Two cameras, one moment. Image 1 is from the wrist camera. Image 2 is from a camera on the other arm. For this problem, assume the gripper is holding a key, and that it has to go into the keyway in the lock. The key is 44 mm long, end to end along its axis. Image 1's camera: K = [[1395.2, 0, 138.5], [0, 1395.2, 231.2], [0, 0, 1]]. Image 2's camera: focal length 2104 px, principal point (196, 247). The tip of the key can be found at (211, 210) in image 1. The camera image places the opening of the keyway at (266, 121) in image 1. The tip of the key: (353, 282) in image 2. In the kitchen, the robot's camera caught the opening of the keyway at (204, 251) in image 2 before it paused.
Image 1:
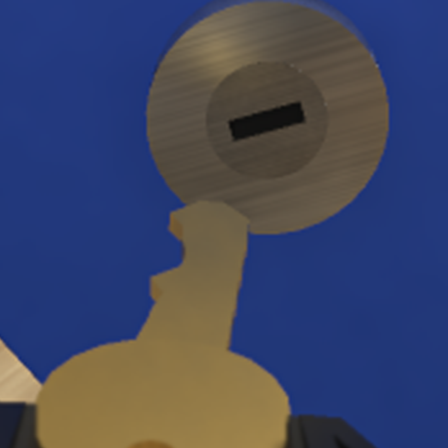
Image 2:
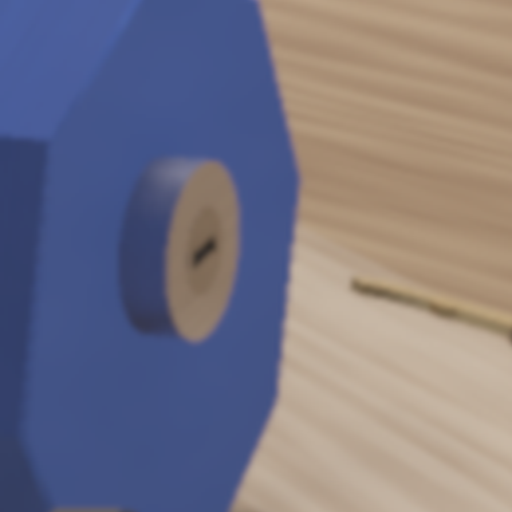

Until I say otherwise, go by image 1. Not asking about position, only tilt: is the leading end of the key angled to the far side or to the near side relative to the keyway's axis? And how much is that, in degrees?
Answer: Near side, 8°
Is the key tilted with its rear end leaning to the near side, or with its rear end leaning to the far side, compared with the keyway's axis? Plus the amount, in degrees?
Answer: Far side, 8°
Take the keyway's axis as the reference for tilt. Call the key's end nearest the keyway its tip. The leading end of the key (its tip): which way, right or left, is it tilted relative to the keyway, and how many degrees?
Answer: Right, 5°
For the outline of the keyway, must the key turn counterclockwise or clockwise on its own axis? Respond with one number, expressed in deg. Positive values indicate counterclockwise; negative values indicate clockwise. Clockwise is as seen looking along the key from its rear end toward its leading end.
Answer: 19
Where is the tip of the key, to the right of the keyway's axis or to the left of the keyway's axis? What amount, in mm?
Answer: Left, 6 mm
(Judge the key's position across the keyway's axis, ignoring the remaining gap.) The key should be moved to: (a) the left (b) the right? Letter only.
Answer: b
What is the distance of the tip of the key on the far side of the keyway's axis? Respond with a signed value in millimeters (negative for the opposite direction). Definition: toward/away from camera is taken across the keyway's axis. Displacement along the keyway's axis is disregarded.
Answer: 1
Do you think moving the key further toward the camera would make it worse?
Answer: No
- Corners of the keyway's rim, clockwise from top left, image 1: (227, 120), (300, 100), (306, 121), (233, 141)
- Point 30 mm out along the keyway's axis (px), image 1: (271, 211)
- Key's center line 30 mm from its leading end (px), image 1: (169, 391)
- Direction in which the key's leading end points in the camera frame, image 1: [0.15, -0.48, 0.86]
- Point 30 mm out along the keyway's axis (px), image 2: (393, 272)
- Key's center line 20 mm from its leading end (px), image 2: (482, 319)
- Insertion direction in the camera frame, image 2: [-0.91, -0.10, 0.39]
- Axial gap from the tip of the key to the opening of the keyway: 26 mm
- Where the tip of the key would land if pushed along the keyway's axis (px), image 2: (188, 264)
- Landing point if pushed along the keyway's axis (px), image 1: (216, 132)
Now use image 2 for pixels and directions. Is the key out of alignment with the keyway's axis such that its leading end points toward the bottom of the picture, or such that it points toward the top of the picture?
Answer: Up
